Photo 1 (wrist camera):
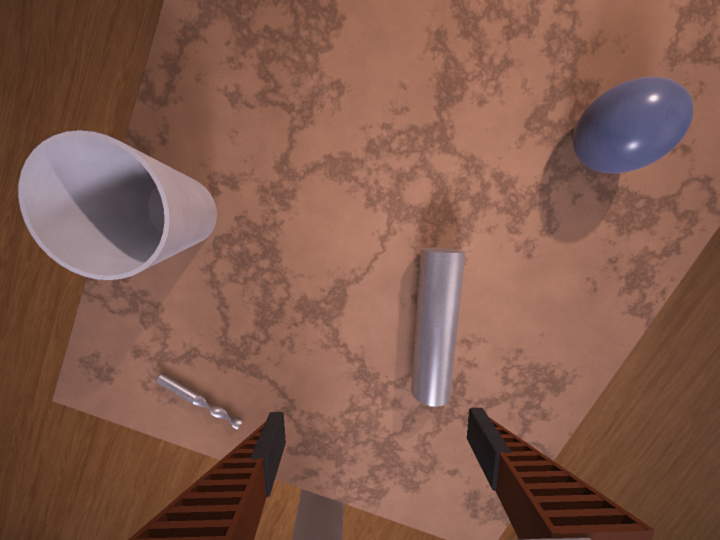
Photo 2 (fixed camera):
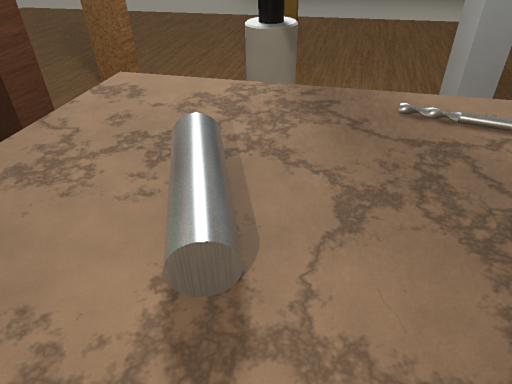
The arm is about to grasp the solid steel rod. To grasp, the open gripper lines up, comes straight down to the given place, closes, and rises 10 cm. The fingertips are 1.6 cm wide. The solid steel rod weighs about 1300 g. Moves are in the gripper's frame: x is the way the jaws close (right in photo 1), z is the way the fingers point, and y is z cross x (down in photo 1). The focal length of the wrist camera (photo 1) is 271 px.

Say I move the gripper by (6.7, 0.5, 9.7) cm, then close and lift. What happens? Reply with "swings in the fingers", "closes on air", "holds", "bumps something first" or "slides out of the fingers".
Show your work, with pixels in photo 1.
Open fingertips: (392, 343) and (498, 342)
Their height above the table: 4.5 cm
Way in: clear.
Between the pads: nothing. They close 0.7 cm short of it.
Answer: closes on air

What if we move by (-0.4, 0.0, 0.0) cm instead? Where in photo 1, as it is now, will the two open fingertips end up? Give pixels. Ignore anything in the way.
(277, 427) and (460, 423)

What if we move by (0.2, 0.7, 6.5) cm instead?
(310, 368) and (434, 366)

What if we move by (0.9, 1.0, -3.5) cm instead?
(288, 519) and (525, 512)

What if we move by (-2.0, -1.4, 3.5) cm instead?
(265, 364) and (414, 361)
